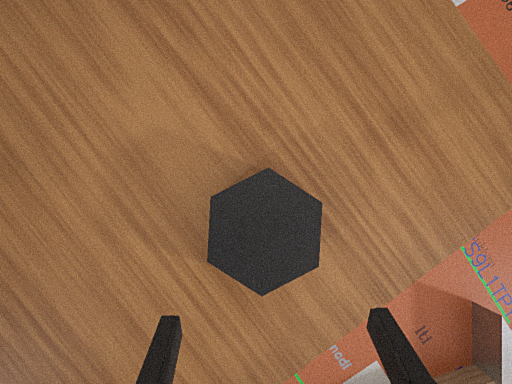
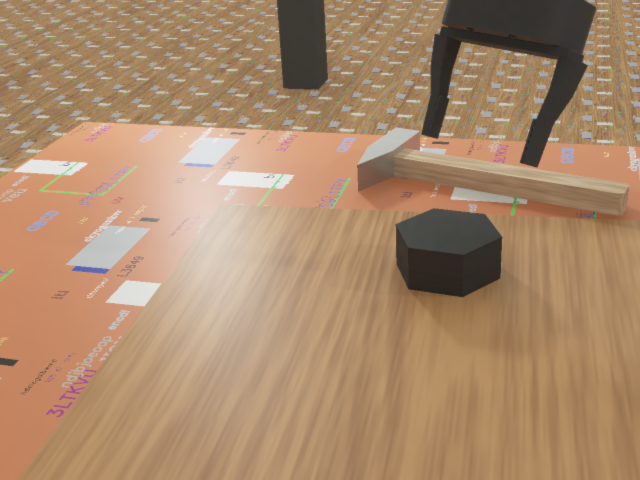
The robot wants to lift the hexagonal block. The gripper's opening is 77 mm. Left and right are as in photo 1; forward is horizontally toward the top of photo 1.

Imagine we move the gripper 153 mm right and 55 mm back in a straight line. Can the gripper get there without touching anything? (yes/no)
yes
